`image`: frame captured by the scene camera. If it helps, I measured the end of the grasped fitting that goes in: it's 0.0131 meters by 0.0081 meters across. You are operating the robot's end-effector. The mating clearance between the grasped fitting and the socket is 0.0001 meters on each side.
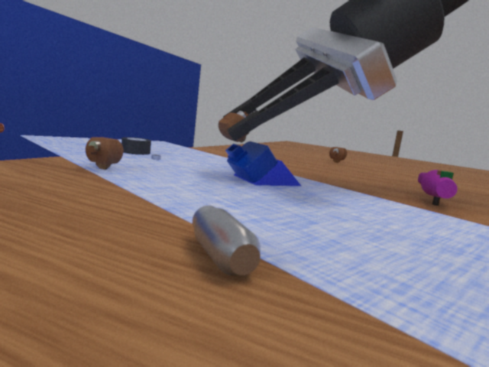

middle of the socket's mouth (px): (232, 148)
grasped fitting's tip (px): (242, 141)
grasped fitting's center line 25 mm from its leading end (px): (229, 120)
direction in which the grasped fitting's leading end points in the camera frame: [0.46, 0.73, 0.50]
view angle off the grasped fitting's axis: 66 deg
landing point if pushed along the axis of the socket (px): (243, 143)
